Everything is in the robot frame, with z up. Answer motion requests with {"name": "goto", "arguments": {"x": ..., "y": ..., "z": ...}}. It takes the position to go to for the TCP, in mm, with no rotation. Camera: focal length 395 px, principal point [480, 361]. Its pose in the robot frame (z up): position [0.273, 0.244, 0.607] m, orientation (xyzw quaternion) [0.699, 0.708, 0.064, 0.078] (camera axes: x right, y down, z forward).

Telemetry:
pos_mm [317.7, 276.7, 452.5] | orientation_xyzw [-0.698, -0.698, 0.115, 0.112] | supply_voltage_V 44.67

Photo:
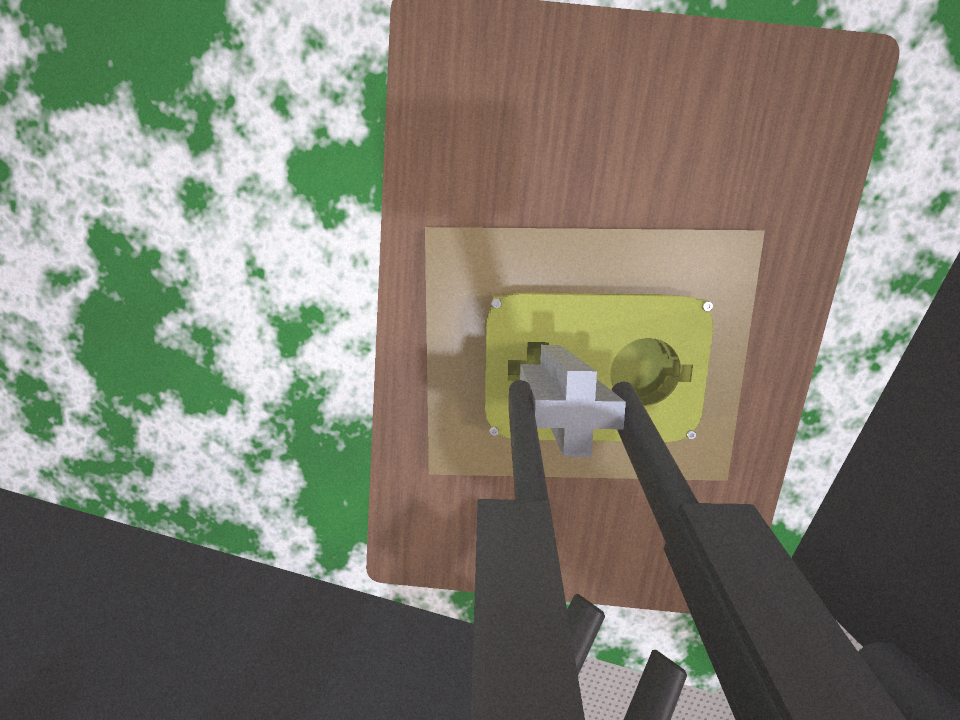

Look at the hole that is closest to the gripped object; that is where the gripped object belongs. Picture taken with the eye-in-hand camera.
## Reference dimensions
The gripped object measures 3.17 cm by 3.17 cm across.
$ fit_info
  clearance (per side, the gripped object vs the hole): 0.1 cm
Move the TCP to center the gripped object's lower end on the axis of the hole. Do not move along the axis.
{"name": "goto", "arguments": {"x": 319.6, "y": 271.8, "z": 452.5}}
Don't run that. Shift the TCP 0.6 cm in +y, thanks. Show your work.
Now at [317.7, 276.7, 452.5]
Move by [0.0, 6.0, 0.0]
x: 317.7 + 0.0 = 317.7
y: 276.7 + 6.0 = 282.7
z: 452.5 + 0.0 = 452.5
=> {"name": "goto", "arguments": {"x": 317.7, "y": 282.7, "z": 452.5}}
